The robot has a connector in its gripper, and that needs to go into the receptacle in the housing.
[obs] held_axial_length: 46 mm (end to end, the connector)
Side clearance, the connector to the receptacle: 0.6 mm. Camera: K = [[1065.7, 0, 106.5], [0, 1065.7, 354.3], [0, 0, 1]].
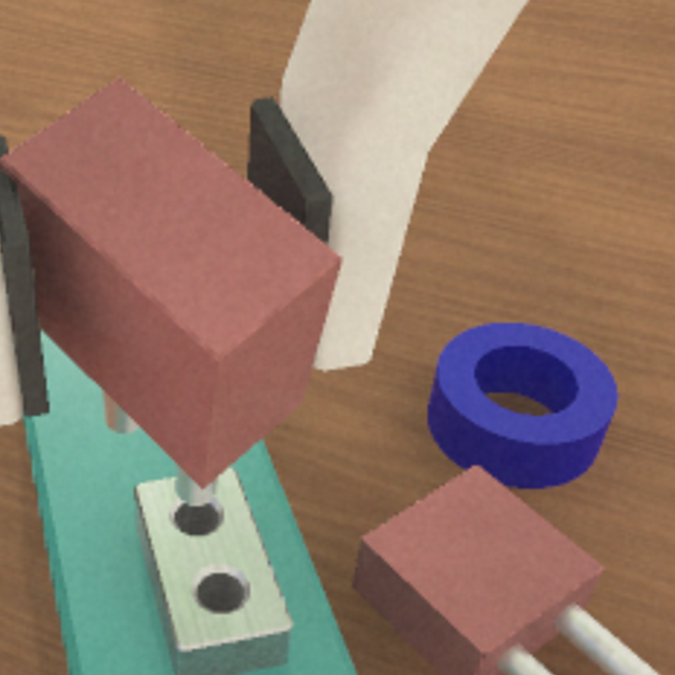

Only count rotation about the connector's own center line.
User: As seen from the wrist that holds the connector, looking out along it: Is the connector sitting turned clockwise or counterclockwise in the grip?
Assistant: counterclockwise

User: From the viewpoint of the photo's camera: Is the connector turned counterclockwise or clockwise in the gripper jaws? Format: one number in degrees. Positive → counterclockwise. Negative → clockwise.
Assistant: 31

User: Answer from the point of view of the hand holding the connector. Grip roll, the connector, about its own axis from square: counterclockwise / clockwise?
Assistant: counterclockwise
